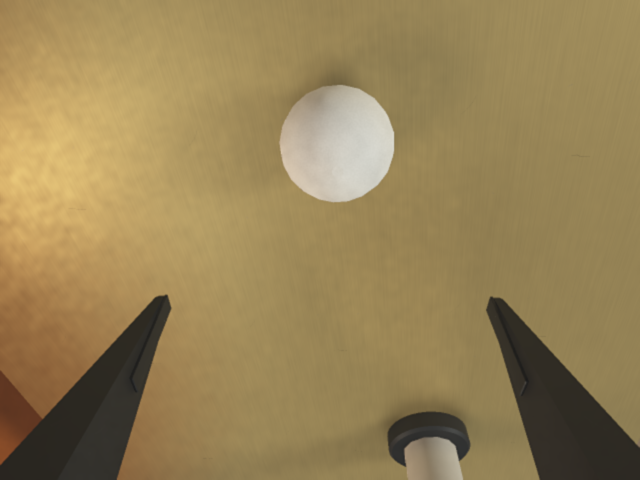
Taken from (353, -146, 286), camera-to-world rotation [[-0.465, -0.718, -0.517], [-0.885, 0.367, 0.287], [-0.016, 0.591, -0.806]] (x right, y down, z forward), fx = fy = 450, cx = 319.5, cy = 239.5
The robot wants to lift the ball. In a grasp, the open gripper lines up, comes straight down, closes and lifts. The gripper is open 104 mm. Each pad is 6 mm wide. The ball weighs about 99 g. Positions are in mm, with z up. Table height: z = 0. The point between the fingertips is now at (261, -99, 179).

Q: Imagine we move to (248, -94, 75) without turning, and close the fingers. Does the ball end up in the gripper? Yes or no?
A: No

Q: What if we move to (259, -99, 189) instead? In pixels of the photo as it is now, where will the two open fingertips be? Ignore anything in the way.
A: (166, 327) and (498, 329)

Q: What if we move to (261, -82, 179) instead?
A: (129, 318) and (436, 319)
